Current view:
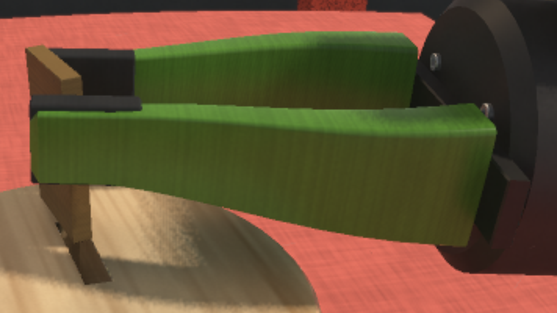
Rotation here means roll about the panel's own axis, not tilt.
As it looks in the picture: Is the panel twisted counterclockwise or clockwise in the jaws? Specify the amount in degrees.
counterclockwise, 21.9 degrees
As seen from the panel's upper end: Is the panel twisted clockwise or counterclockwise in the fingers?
counterclockwise
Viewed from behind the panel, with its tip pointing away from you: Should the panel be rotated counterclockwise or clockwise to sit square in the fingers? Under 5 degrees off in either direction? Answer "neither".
clockwise
